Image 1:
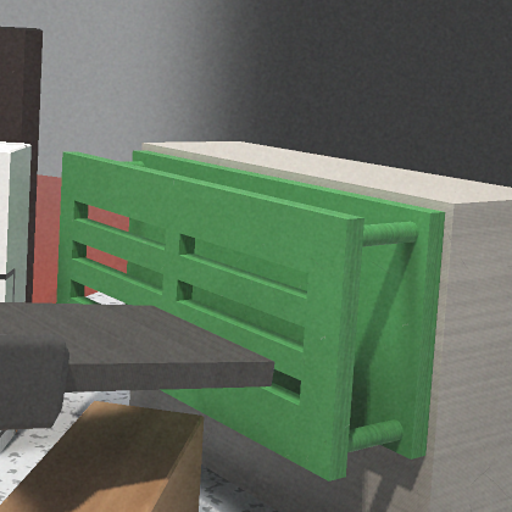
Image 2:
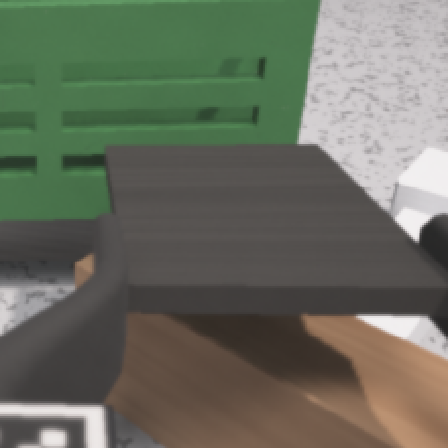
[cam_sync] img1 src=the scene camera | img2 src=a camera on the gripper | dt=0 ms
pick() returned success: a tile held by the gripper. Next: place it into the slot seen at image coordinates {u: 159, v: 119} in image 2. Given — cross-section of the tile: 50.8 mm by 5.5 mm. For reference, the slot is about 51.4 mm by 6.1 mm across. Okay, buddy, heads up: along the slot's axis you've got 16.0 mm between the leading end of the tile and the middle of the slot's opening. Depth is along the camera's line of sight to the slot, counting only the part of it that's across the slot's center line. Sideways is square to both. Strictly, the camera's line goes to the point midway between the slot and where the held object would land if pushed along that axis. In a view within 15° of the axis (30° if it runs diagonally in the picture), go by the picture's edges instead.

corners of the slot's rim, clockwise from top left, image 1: [177, 279], [304, 327], [302, 352], [176, 301]
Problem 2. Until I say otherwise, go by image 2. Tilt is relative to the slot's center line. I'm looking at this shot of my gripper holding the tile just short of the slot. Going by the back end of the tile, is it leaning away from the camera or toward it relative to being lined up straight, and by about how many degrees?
Toward the camera, 7°
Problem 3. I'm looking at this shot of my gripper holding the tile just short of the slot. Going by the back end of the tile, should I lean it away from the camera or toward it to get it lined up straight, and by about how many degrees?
Away from the camera, 7°
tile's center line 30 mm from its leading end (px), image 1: [98, 342]
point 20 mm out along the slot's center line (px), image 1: [171, 321]
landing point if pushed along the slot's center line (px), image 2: [196, 128]
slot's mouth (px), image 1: [235, 313]
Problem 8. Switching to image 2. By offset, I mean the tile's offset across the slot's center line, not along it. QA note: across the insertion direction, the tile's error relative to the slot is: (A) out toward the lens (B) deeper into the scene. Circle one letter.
B
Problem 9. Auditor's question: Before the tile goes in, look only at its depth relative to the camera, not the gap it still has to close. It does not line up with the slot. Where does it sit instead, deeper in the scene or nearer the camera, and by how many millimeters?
Deeper in the scene, 7.0 mm
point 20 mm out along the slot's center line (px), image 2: [173, 152]
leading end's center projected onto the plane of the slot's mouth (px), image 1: [259, 334]
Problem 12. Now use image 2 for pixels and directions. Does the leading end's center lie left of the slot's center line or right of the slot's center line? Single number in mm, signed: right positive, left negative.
7.4
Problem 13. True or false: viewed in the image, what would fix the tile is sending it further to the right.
False
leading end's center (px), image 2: [209, 155]
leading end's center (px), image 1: [207, 342]
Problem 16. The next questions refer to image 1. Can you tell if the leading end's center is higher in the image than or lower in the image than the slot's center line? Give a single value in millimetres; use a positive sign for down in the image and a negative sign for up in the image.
6.1
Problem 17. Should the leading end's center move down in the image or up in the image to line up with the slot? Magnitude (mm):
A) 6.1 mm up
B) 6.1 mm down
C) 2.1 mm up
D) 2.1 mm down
A
